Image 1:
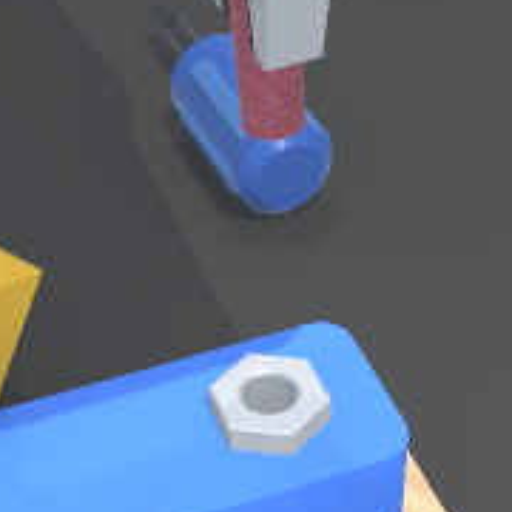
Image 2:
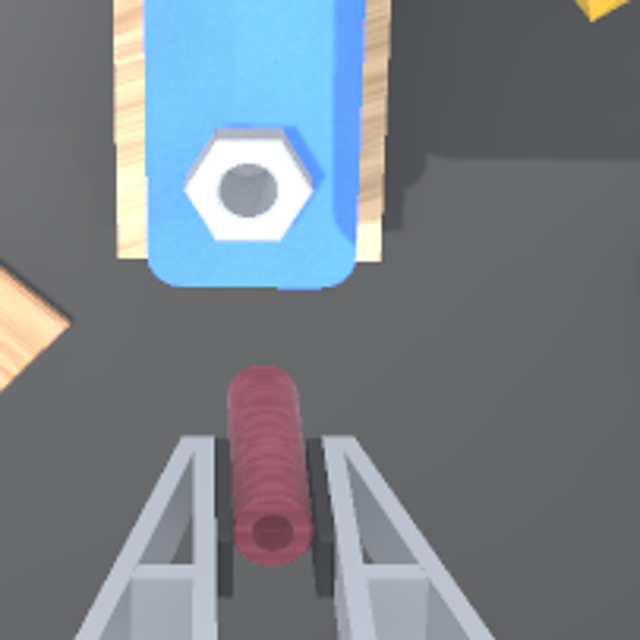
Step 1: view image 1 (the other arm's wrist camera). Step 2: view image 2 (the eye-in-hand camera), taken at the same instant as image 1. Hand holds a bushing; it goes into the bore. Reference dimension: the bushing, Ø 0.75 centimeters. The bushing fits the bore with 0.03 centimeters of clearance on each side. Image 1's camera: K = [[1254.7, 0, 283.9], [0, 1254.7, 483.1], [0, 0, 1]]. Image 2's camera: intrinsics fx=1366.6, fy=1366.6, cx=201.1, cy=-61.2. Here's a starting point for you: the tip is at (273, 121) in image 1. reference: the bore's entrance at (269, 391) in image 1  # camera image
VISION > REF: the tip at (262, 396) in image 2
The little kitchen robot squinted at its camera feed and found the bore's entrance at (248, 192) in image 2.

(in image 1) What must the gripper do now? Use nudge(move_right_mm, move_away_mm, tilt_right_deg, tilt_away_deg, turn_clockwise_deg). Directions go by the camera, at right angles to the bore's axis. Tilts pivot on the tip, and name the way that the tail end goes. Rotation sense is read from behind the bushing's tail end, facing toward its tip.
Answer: nudge(-1.7, -1.5, 2, 0, 0)
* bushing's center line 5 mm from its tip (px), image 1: (270, 83)
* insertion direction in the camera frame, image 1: [0.02, 0.65, 0.76]
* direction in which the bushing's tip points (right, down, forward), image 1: [0.06, 0.65, 0.76]
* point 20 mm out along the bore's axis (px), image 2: (251, 267)
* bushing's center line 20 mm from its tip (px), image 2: (271, 518)
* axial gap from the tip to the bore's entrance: 43 mm
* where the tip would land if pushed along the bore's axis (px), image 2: (254, 206)
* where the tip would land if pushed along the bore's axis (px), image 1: (281, 383)

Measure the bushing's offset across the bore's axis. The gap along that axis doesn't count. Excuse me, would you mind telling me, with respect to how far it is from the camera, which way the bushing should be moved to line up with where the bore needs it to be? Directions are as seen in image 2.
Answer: Nearer the camera

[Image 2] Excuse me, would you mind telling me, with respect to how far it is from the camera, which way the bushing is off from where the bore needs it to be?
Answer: Too far from the camera
